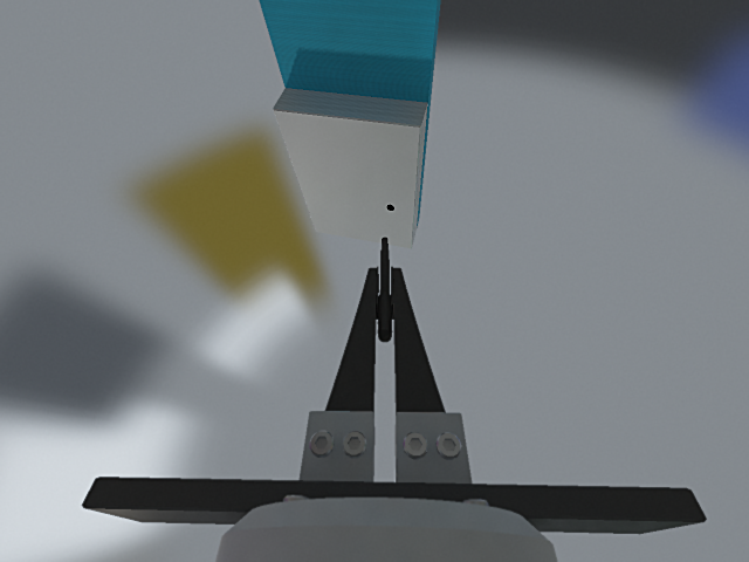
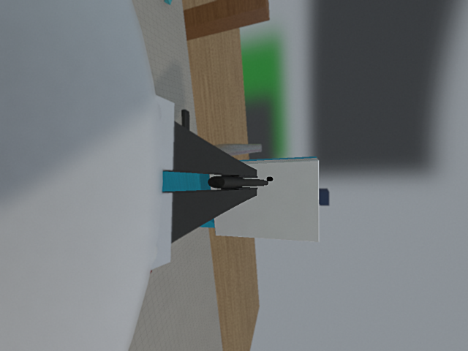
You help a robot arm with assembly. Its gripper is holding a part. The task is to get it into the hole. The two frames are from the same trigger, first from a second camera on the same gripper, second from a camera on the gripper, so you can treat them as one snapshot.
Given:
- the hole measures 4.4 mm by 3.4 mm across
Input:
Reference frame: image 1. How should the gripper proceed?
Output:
Swing the part's tail end 10° left and 17° to the far side, pivoting on its leading end. Move the part 1.6 mm left. Then guide it straight in.

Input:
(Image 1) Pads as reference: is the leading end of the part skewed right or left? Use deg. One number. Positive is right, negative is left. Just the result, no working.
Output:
0

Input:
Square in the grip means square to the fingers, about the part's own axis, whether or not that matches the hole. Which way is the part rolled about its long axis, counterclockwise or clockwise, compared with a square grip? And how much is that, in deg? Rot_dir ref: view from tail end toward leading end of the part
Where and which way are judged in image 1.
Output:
Hard to tell from this view: probably between 21° clockwise and 19° counterclockwise. I'd look again from closer, or from another side.
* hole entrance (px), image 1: (390,207)
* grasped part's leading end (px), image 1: (384,240)
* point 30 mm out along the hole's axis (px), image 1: (374,262)
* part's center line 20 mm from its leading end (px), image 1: (384,273)
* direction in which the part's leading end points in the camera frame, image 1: [0.02, -0.74, 0.67]
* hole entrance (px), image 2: (269,179)
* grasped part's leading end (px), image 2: (265,182)
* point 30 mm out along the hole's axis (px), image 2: (262,191)
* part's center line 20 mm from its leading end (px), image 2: (249,182)
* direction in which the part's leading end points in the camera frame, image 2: [0.52, 0.04, 0.85]
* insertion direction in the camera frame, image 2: [0.29, -0.20, 0.94]
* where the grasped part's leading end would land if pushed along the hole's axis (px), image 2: (269,176)
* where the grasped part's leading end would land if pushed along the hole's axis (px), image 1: (394,208)
